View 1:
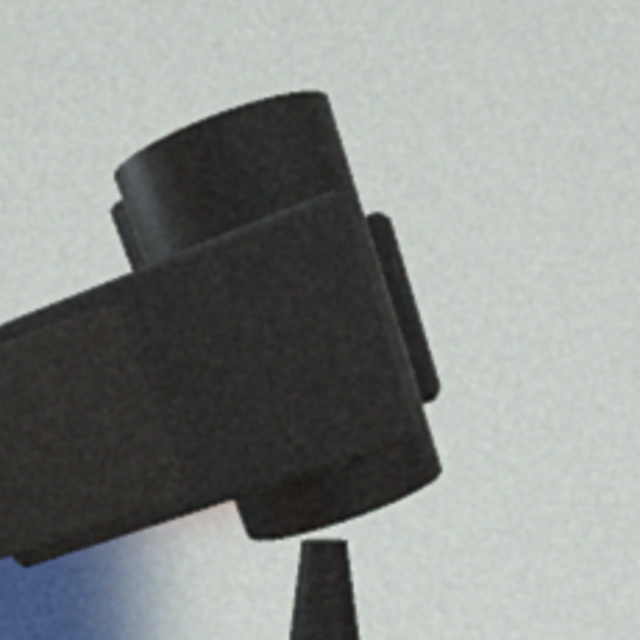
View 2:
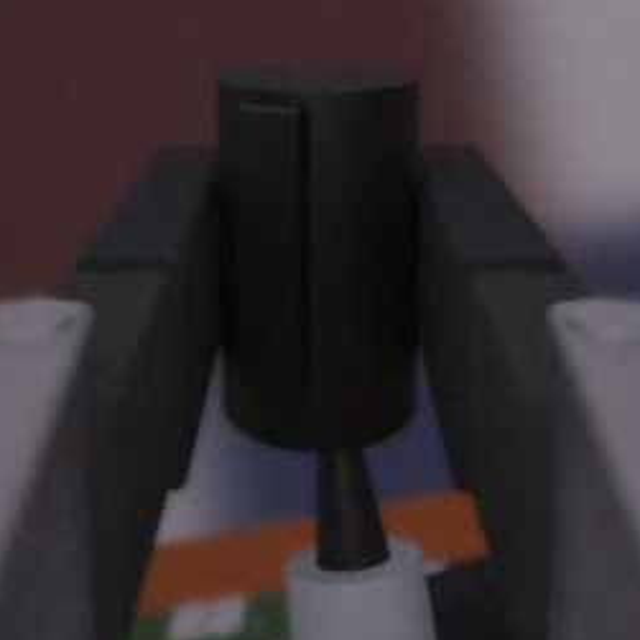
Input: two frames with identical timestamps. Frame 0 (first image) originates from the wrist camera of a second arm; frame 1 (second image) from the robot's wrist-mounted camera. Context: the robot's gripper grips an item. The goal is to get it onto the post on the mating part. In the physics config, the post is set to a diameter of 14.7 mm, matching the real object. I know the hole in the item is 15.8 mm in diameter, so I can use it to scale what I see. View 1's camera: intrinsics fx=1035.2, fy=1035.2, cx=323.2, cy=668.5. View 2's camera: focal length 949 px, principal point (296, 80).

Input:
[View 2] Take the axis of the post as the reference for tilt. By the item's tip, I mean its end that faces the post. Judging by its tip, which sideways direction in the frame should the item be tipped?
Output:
Right

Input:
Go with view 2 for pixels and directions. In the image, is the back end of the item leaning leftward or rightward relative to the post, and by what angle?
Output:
Rightward, 6°

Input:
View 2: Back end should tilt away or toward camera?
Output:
away

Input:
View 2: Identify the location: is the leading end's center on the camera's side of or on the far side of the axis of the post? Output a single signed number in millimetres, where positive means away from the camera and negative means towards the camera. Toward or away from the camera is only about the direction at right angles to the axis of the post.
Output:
+2
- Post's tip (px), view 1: (324, 540)
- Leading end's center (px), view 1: (344, 504)
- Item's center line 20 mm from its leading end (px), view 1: (274, 295)
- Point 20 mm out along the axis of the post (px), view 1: (324, 321)
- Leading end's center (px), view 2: (319, 403)
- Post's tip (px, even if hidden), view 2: (338, 439)
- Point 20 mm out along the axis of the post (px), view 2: (314, 235)
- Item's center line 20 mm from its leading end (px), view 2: (318, 211)
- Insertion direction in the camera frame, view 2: [0.12, 0.98, -0.17]
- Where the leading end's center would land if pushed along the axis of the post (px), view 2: (323, 437)
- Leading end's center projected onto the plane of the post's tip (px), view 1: (344, 539)
